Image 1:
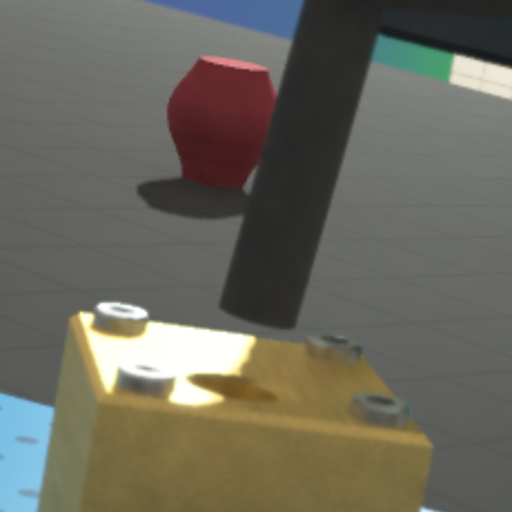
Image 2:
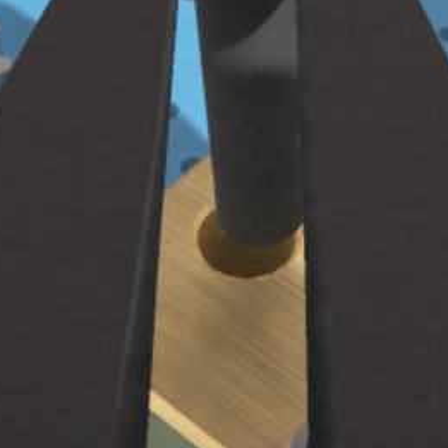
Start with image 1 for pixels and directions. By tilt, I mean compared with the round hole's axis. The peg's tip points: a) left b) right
a
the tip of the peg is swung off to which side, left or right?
left
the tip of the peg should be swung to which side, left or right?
right
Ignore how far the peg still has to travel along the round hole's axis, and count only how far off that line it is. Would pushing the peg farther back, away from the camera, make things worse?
Yes
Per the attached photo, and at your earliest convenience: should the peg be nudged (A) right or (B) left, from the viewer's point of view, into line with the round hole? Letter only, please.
B
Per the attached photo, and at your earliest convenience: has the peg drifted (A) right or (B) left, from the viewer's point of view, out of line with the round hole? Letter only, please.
A
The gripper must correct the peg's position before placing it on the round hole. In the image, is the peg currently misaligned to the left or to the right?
To the right
